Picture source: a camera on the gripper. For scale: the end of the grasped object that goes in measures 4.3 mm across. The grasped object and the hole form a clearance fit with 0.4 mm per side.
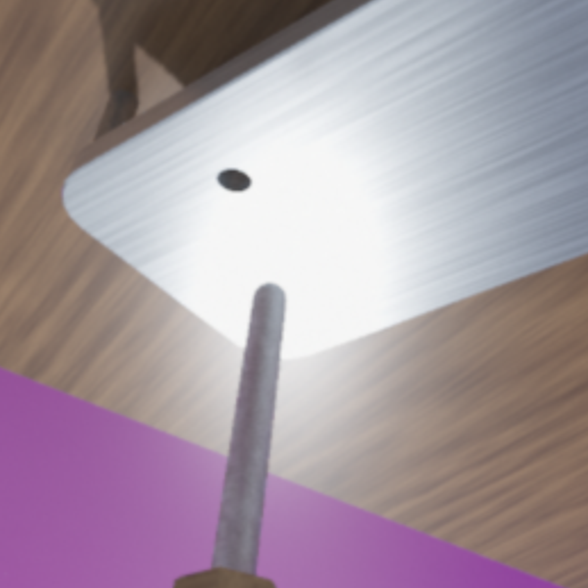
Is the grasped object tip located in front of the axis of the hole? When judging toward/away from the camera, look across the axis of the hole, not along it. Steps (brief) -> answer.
Tip at [271, 285], hole at [234, 180]
Gap along the axis ≈ 18.8 mm
Pushed straight in, it lands at [288, 170]
Its miss has a component of 19.6 px toward the viewer
Scale that way ≈ 4.89 px/mm
Offset = 19.6 / 4.89 = 4.0 mm
Answer: yes
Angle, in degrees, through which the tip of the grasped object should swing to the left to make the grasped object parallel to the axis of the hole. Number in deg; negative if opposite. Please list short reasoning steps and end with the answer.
Tip at [271, 285]
30 mm back along its center line: [236, 547]
If it were straight, that would be at [233, 546]
The difference has a component of 3.1 px to the right
At about 10.42 px/mm, that's 3.1 / 10.42 = 0.3 mm
Its back end leans asin(0.3 / 30) = 1° that way, so its tip points to the left
Answer: -1
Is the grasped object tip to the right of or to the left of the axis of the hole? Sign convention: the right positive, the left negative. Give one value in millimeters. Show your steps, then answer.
Tip at [271, 285], hole at [234, 180]
Gap along the axis ≈ 18.8 mm
Pushed straight in, it lands at [288, 170]
Its miss has a component of 51.3 px to the right
Scale that way ≈ 7.26 px/mm
Offset = 51.3 / 7.26 = 7.1 mm
Answer: 7.1
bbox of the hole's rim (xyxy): [216, 167, 252, 193]
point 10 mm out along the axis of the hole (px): [222, 237]
